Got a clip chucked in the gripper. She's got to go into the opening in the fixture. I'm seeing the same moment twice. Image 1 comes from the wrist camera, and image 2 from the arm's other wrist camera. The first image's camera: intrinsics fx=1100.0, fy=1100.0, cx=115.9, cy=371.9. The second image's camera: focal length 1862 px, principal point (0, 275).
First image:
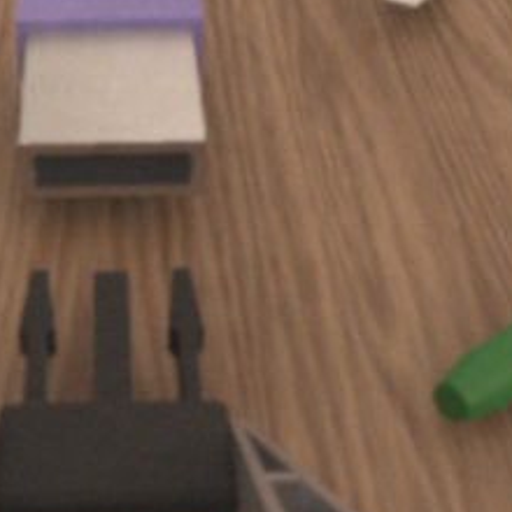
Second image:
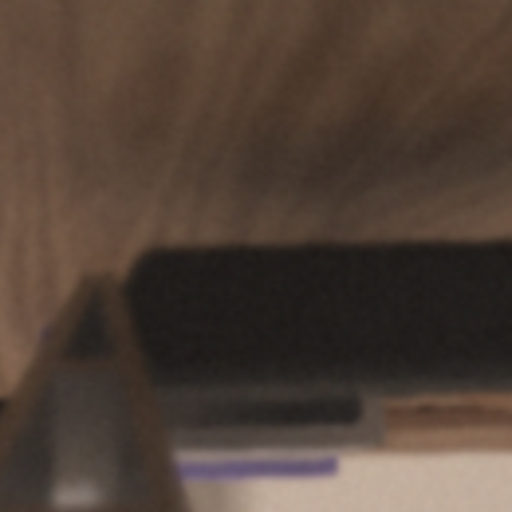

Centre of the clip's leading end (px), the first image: (110, 283)
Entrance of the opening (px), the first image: (112, 170)
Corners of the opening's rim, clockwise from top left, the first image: (30, 155), (193, 152), (192, 184), (33, 187)
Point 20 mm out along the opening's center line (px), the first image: (114, 243)
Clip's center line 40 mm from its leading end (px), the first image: (114, 487)
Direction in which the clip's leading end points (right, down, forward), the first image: [-0.02, -0.71, 0.70]
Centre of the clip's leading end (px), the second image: (272, 367)
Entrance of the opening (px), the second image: (226, 395)
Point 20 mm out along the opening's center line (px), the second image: (251, 380)
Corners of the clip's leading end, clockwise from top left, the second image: (132, 336), (410, 330), (413, 399), (134, 405)
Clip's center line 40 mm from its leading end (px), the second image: (358, 318)
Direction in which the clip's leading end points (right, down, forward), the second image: [0.00, 0.13, 0.99]
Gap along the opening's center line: 29.3 mm
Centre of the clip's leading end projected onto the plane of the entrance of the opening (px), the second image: (232, 391)
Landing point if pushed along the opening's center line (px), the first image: (108, 172)

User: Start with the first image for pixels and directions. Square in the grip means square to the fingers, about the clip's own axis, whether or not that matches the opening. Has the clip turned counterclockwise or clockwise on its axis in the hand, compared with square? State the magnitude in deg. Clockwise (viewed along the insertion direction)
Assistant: 0°

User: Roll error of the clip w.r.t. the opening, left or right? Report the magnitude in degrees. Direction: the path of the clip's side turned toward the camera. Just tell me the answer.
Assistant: 0°

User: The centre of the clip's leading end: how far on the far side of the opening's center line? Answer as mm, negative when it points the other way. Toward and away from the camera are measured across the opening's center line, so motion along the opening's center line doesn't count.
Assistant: 0.4

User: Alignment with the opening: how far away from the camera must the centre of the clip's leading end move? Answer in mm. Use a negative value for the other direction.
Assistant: -0.4
